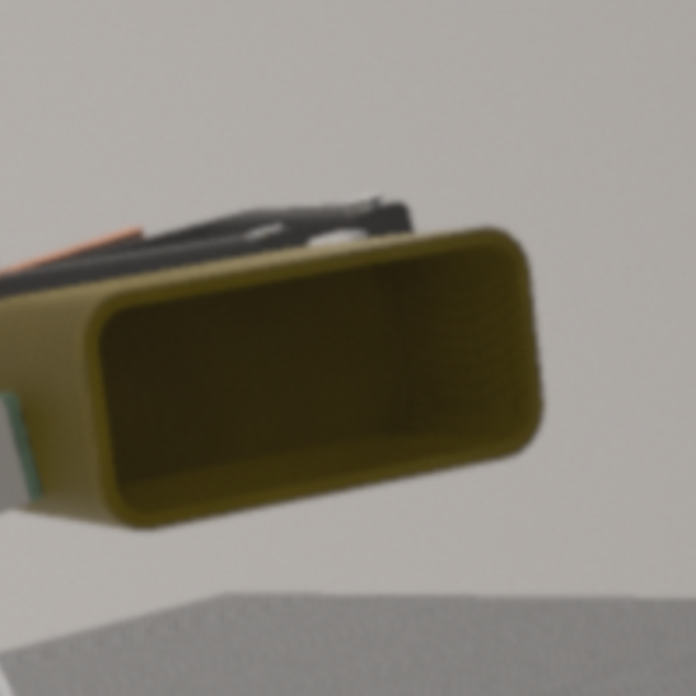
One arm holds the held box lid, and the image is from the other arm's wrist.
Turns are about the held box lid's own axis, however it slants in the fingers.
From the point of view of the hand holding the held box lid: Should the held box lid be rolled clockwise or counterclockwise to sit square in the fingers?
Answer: clockwise
